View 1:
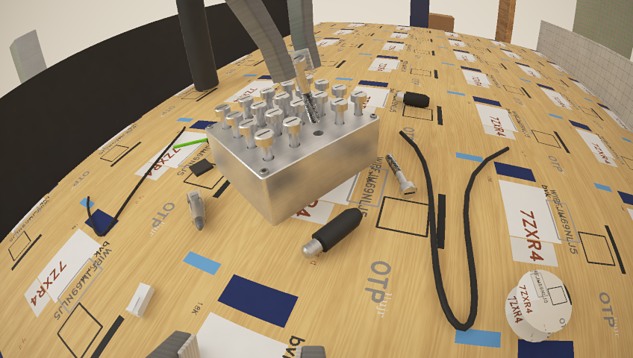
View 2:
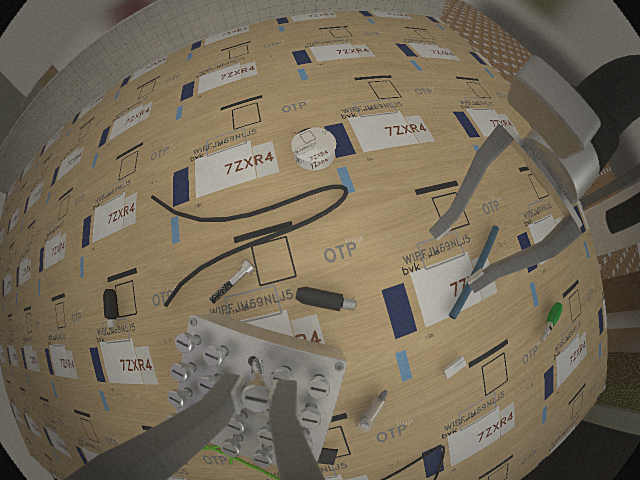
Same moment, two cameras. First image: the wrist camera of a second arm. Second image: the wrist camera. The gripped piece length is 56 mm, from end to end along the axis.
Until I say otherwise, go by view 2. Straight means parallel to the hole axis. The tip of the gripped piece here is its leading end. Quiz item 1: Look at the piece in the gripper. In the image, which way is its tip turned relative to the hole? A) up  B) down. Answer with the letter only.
A
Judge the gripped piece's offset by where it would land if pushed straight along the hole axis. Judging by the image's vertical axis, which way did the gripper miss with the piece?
Up
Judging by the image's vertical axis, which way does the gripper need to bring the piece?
Down
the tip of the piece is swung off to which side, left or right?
left
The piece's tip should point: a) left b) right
b
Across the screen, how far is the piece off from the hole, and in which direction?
8.0 mm to the right
